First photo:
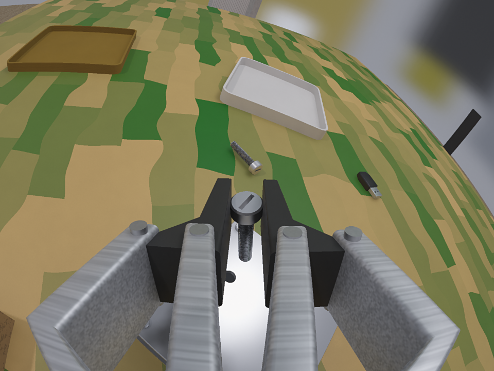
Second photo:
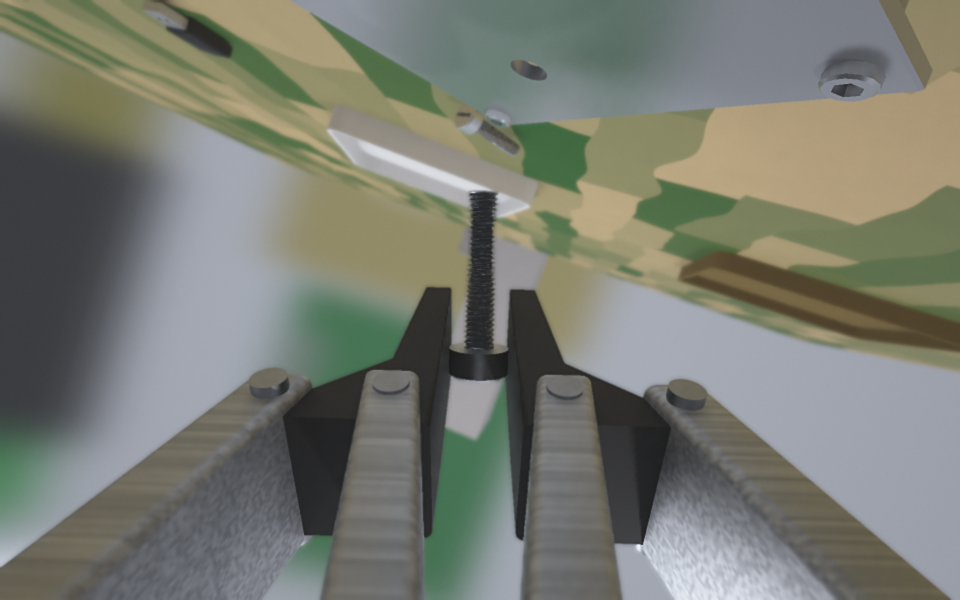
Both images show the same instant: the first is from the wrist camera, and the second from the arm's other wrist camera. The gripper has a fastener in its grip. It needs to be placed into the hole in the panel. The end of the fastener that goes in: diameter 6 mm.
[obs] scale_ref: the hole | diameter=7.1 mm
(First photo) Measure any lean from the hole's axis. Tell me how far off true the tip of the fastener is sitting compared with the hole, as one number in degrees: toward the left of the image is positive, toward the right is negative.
-18°
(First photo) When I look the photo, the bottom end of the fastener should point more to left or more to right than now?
left
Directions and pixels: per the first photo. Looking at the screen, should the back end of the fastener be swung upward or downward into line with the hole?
downward
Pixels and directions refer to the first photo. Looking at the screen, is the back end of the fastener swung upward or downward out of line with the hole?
upward
